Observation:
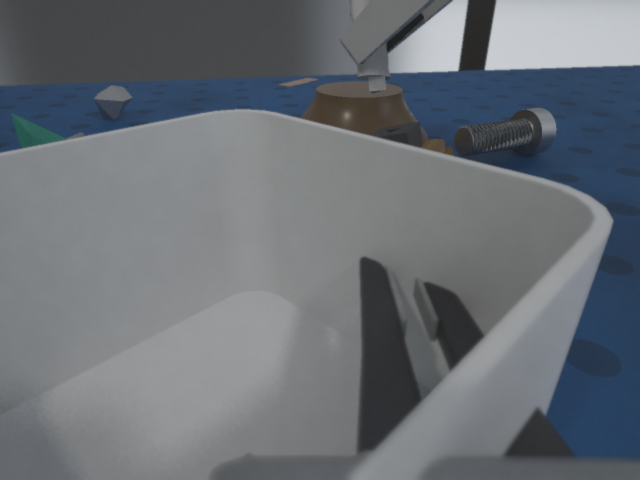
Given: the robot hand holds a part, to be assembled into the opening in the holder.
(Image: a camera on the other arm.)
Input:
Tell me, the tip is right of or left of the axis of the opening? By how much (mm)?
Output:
5.0 mm left
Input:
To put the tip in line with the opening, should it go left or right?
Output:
Right
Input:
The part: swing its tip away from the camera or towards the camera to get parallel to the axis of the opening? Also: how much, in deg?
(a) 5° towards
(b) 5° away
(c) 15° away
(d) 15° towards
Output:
c
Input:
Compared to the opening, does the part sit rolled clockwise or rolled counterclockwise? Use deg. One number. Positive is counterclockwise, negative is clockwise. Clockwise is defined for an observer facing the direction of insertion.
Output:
-15
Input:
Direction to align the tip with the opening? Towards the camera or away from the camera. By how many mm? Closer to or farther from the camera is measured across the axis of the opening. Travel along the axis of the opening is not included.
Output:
Unclear from this view: probably between 2.0 mm towards and 11.0 mm away. A closer look or another angle would help.
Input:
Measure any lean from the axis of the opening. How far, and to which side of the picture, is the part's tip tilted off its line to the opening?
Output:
5° to the left
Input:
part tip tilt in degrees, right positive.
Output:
-5
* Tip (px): (376, 91)
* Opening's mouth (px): (392, 130)
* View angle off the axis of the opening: 80°
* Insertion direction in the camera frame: [0.24, 0.90, 0.36]
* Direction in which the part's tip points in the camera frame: [0.13, 0.98, 0.14]
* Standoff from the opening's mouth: 22.2 mm
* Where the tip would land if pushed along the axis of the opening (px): (384, 134)
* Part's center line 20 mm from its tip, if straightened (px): (368, 50)
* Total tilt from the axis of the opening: 15°
